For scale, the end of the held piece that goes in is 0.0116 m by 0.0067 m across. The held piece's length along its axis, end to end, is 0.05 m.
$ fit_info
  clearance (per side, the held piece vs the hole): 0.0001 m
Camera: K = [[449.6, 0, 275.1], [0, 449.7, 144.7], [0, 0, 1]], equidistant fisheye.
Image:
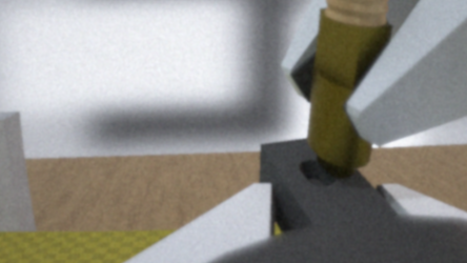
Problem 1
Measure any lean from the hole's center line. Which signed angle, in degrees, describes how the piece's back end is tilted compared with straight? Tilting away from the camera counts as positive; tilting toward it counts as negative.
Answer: -1.9°

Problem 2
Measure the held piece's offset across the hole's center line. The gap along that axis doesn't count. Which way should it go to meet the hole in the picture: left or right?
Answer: Left

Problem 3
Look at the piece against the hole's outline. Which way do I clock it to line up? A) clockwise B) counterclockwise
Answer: A

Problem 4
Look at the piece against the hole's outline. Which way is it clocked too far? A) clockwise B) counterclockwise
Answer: B

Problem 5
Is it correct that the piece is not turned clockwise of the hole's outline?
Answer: Yes

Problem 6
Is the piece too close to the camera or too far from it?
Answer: Too far

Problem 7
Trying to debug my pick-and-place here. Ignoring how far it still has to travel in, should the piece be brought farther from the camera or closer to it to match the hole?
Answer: Closer

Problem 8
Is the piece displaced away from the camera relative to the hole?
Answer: Yes
